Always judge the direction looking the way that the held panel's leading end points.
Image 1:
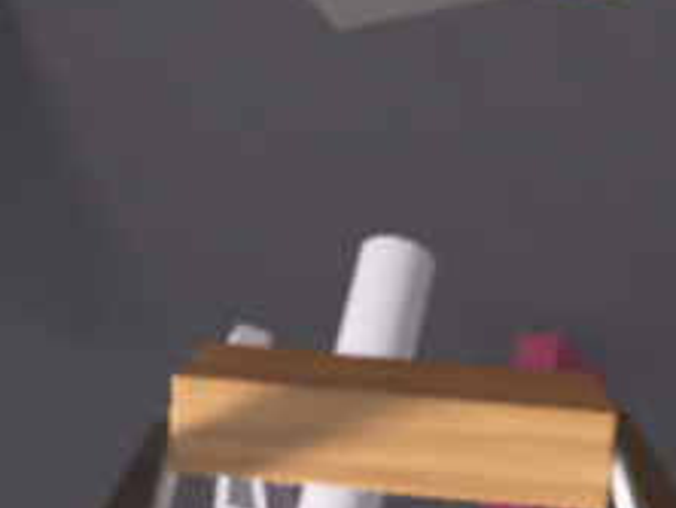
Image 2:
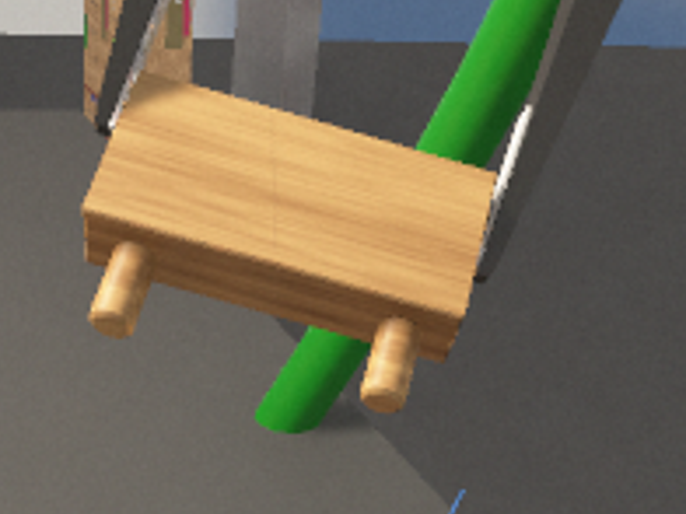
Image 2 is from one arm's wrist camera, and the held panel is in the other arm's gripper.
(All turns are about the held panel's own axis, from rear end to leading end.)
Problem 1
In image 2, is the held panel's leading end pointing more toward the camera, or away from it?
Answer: toward
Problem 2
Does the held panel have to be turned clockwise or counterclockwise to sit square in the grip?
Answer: counterclockwise
